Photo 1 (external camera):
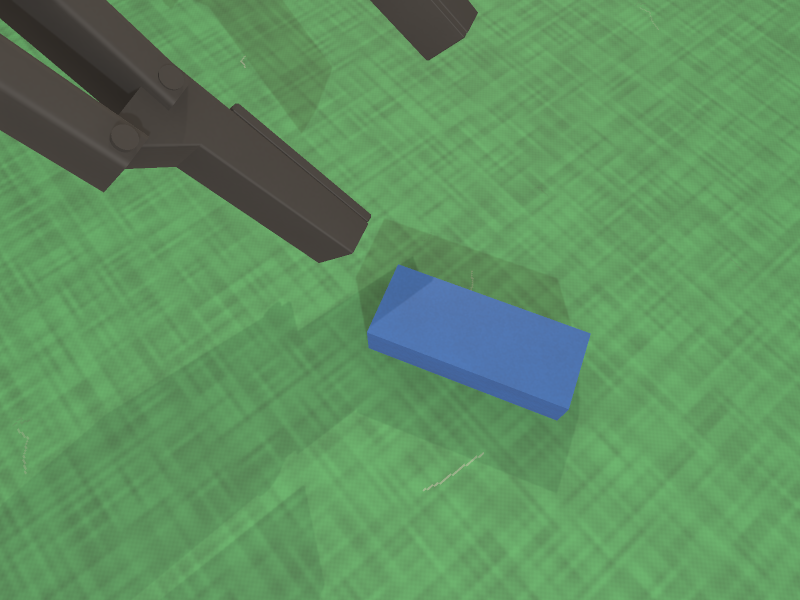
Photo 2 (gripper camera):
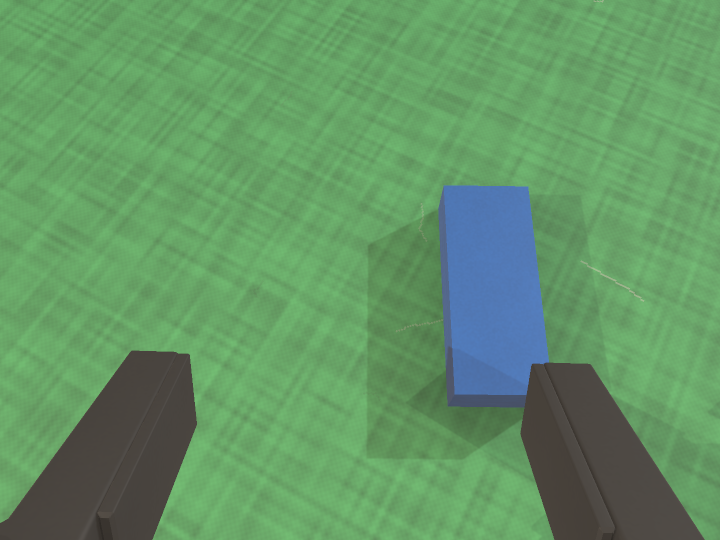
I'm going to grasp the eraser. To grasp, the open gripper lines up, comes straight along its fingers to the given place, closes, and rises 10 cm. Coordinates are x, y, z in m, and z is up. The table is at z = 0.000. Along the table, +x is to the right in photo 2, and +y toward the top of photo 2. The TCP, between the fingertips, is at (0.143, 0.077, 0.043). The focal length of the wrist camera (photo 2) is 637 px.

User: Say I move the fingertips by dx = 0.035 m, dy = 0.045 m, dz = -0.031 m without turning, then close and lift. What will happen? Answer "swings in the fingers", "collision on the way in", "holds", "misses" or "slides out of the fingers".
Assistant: holds

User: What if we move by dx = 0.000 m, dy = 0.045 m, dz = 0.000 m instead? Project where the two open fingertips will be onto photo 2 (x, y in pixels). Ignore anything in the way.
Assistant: (217, 180) and (501, 188)

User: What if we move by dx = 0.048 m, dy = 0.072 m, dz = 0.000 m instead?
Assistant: (435, 86) and (698, 93)
